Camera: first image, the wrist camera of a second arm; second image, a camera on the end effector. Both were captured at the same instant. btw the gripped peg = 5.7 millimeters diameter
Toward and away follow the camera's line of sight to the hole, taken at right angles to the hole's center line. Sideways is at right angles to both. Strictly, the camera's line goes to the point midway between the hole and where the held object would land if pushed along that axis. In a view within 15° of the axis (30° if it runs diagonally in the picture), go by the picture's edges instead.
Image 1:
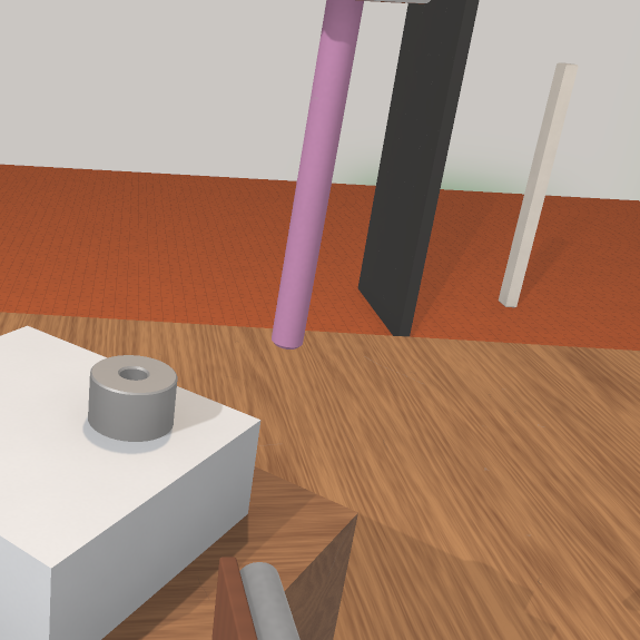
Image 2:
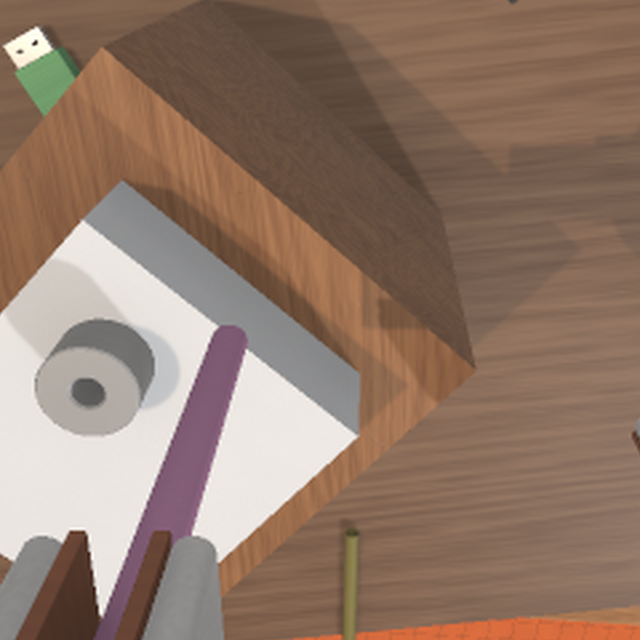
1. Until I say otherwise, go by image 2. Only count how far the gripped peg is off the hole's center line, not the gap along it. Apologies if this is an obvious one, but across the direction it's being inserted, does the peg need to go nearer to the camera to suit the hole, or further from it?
further

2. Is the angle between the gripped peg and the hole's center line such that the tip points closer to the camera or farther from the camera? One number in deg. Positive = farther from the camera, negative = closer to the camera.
1

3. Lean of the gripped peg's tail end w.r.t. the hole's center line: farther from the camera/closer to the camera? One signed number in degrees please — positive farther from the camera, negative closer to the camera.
-1

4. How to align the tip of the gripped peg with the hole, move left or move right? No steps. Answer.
Left
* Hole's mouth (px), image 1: (133, 373)
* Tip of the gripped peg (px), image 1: (286, 344)
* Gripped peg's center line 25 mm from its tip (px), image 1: (308, 213)
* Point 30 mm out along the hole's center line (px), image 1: (142, 248)
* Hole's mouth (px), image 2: (87, 393)
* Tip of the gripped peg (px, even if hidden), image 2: (230, 338)
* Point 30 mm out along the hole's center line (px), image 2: (27, 491)
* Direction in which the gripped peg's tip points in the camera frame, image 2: [-0.04, -0.37, 0.93]
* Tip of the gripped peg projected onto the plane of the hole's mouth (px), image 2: (250, 281)
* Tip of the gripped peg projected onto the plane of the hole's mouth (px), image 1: (270, 450)
